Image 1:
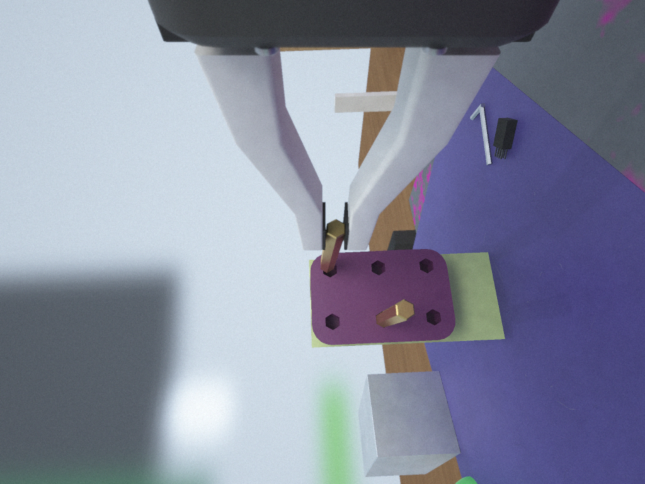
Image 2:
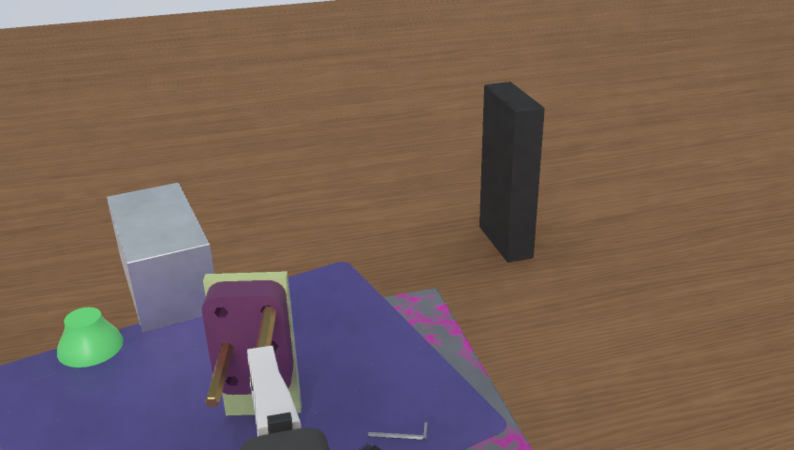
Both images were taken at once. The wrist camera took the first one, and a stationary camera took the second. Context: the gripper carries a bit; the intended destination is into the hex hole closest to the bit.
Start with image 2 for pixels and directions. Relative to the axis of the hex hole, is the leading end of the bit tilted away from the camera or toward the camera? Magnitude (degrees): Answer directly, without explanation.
3° toward
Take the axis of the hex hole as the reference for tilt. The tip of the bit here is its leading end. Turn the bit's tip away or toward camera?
away
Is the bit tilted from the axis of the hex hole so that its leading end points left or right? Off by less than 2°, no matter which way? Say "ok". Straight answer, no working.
ok
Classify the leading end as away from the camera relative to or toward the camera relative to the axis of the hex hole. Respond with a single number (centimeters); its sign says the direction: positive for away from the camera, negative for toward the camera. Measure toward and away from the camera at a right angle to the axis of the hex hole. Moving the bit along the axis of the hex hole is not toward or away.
-0.24
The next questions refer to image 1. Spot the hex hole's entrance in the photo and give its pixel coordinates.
[329, 269]
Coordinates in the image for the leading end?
[326, 265]
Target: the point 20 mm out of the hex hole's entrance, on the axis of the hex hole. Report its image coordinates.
[330, 262]
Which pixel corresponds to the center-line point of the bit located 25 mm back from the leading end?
[329, 255]
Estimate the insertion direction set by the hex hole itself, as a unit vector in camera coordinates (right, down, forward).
[0.00, 0.30, 0.96]
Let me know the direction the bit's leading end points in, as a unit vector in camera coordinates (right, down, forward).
[-0.05, 0.30, 0.95]
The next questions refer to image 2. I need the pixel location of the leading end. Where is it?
[269, 310]
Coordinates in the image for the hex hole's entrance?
[267, 310]
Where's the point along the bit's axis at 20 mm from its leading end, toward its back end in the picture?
[266, 329]
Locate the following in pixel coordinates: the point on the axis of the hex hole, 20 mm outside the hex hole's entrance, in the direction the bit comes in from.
[263, 327]
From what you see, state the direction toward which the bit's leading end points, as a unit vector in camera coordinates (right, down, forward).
[-0.03, -0.52, 0.85]
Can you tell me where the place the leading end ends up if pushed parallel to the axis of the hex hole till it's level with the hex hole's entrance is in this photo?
[270, 308]
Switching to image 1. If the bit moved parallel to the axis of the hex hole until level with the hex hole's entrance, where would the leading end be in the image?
[326, 266]
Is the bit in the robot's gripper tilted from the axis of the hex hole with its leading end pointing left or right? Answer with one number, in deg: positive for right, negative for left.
-3
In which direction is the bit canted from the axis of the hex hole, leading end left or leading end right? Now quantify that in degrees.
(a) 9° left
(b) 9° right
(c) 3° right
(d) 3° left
d
